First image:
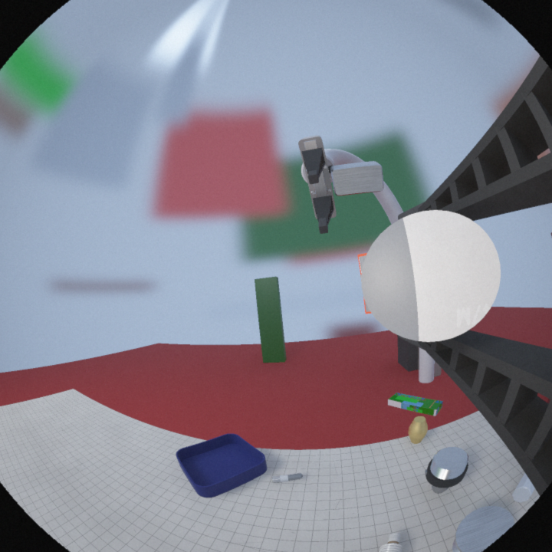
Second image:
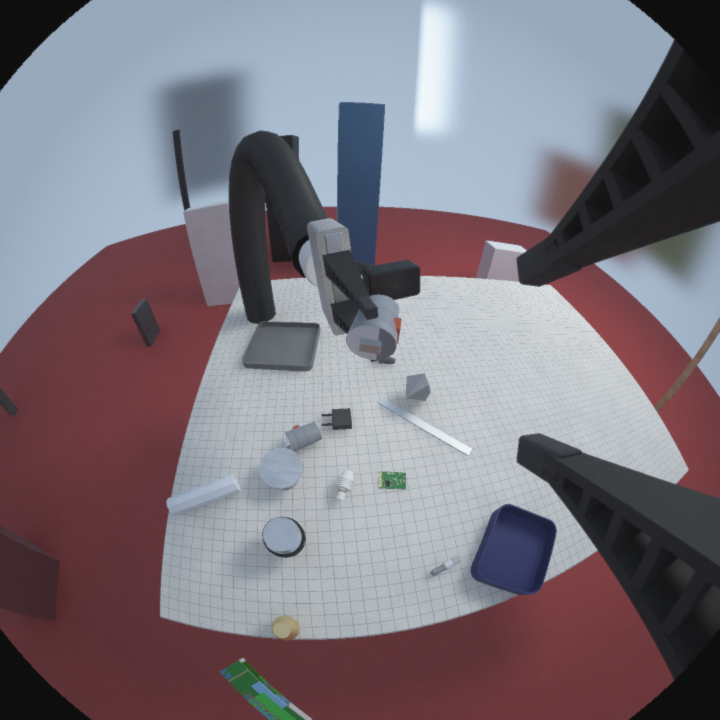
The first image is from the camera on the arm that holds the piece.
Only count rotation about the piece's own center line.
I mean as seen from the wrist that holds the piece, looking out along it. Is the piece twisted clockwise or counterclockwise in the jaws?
Counterclockwise
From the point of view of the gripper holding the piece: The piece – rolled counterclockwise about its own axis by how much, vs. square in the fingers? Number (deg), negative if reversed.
8
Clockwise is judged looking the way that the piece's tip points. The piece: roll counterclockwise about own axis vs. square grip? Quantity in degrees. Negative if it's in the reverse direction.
8
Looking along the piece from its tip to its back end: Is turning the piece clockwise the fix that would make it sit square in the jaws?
No
